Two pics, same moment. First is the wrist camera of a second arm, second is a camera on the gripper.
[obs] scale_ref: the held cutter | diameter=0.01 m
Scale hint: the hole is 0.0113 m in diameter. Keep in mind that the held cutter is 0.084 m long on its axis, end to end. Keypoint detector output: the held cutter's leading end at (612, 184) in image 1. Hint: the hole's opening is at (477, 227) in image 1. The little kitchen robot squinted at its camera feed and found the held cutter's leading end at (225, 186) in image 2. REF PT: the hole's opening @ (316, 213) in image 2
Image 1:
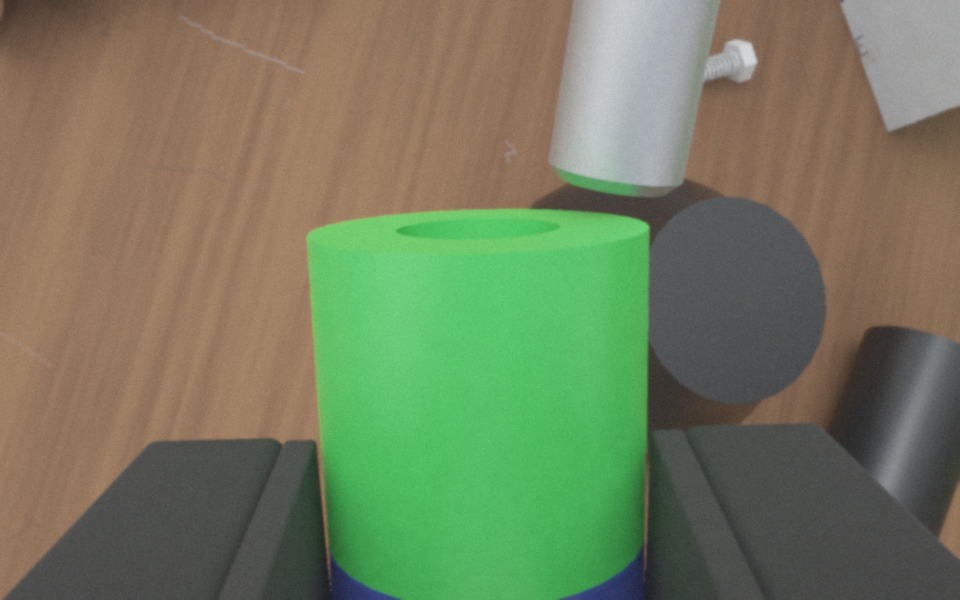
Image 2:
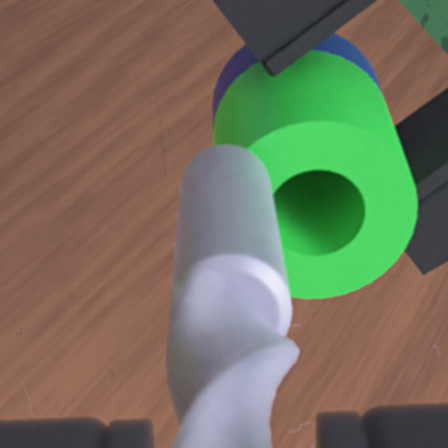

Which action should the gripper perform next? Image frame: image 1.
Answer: Tilt the held cutter's back end 10 degrees to the left and 5 degrees further from the camera, pivoting on its leading end. Move the held cutter 9.7 mm to the left and 6.4 mm nearer to the camera. Then push it straight in.
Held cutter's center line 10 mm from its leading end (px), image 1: (637, 46)
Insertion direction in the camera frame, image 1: [0.03, 0.98, 0.21]
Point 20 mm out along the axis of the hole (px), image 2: (334, 308)
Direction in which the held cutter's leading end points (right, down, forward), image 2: [0.00, -0.33, 0.94]
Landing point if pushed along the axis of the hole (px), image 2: (224, 176)
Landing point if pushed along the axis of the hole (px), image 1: (612, 214)
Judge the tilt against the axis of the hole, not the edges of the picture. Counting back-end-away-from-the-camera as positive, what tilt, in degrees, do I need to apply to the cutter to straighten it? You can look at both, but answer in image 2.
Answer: 11 degrees
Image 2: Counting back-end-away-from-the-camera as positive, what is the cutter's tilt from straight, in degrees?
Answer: -11 degrees
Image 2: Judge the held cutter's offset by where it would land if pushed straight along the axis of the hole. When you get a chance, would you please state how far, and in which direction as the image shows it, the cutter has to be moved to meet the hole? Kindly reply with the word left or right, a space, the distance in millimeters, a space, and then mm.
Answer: right 9.8 mm
